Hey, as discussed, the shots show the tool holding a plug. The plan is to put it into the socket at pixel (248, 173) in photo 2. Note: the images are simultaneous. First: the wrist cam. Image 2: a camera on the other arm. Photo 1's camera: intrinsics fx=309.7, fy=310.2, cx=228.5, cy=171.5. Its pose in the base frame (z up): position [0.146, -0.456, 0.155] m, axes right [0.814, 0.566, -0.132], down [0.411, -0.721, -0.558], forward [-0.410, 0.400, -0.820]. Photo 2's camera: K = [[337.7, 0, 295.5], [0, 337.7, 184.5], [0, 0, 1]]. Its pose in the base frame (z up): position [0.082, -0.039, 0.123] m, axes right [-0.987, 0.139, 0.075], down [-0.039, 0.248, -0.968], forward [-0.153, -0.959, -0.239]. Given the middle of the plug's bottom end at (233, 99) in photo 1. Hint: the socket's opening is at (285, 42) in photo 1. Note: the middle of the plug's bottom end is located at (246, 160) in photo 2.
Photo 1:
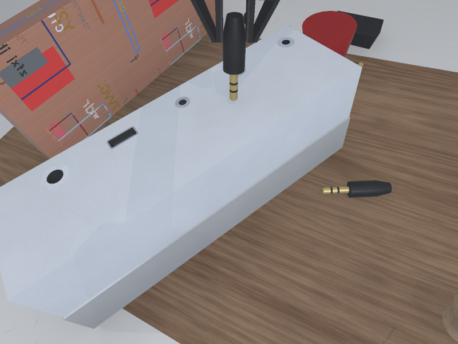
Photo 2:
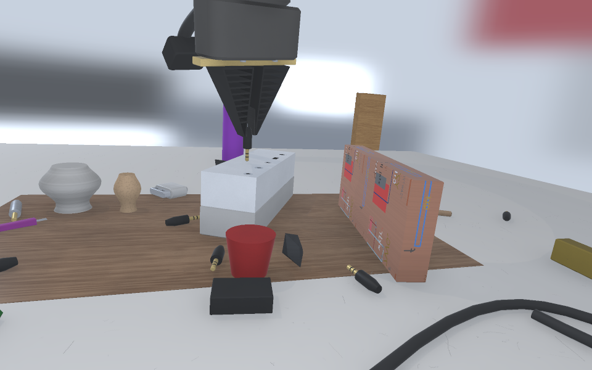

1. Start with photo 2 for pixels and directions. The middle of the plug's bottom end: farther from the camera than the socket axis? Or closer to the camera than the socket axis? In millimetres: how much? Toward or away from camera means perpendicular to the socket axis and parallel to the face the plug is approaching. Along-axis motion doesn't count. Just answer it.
48.6 mm farther
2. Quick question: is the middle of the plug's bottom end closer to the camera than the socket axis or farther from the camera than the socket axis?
farther
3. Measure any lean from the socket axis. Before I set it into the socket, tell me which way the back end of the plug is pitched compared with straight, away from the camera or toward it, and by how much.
Toward the camera by 12°
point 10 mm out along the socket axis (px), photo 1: (286, 23)
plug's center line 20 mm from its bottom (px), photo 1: (234, 55)
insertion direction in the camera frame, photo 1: [0.13, 0.56, 0.82]
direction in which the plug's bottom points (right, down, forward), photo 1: [0.00, 0.69, 0.73]
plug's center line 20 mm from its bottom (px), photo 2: (247, 141)
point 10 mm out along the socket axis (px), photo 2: (248, 162)
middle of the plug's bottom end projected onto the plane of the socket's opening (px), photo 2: (246, 163)
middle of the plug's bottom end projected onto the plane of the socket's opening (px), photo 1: (234, 103)
